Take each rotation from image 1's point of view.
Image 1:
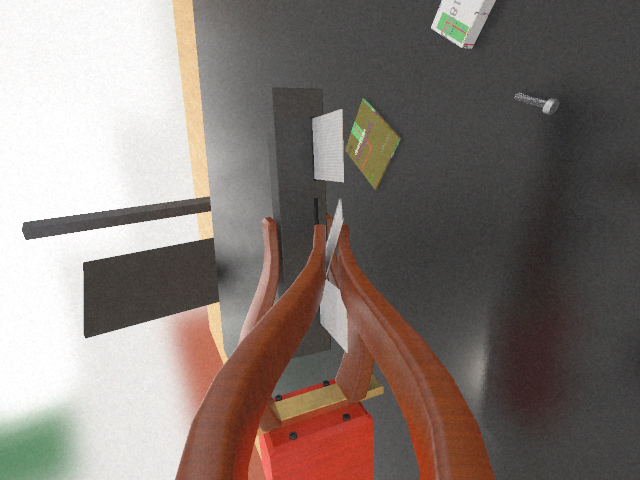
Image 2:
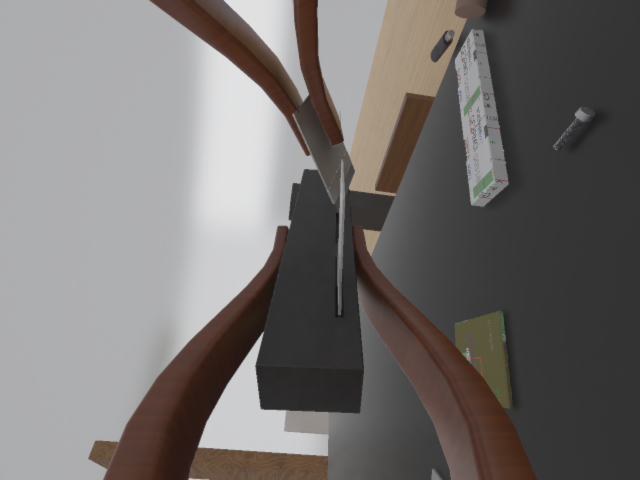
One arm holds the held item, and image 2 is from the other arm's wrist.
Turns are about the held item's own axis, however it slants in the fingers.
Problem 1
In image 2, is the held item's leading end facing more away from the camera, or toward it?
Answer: away
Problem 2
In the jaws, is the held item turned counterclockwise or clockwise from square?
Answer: clockwise
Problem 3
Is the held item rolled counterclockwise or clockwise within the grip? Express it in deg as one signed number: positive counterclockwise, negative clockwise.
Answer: -16
